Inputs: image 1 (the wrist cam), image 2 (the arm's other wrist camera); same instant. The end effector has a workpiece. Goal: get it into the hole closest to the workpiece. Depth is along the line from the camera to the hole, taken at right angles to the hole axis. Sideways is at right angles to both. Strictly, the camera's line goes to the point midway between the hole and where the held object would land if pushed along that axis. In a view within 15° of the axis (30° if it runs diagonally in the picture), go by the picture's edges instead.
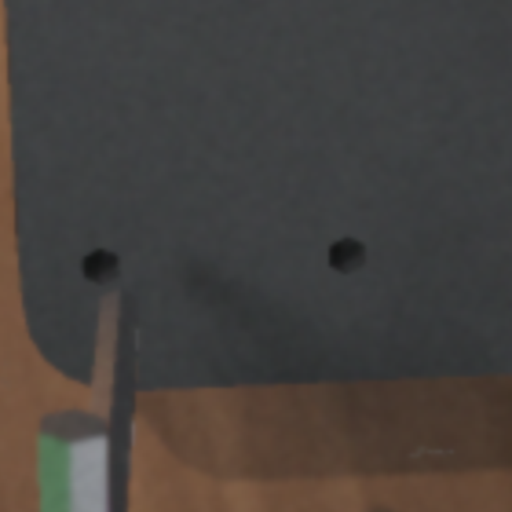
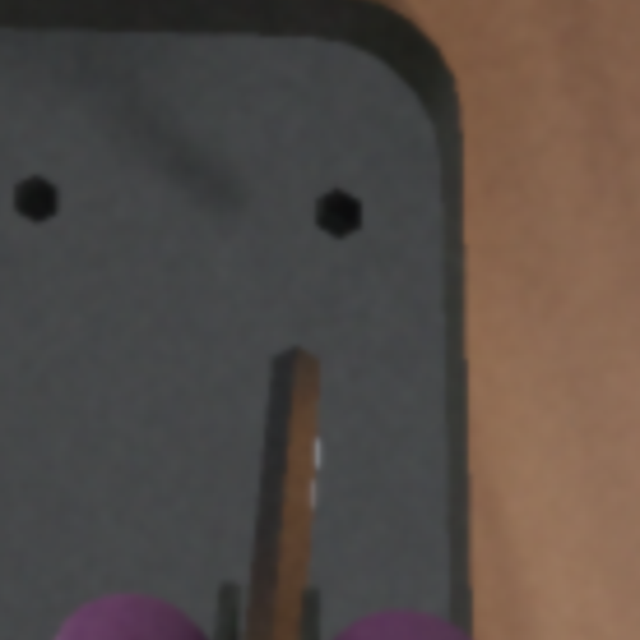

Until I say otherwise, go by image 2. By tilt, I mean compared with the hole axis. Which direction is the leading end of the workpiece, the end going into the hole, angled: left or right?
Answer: left
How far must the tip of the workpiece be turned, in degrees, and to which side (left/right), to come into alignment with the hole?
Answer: 9 degrees, right
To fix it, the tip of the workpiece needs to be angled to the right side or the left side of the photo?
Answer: It needs to be angled to the right side.
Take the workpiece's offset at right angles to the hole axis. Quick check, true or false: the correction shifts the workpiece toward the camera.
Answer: True
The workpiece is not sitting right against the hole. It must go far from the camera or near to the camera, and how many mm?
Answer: Near to the camera, by 5 mm.
